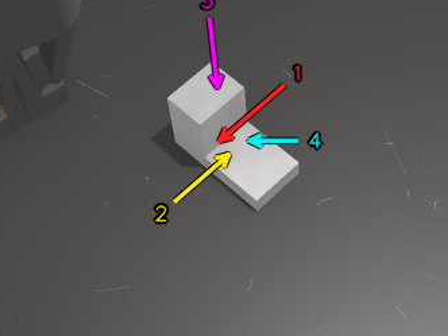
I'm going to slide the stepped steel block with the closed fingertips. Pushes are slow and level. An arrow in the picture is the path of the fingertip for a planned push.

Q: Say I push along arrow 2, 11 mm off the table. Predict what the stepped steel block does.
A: It slides, and turns counterclockwise by about 25° (seen from above).
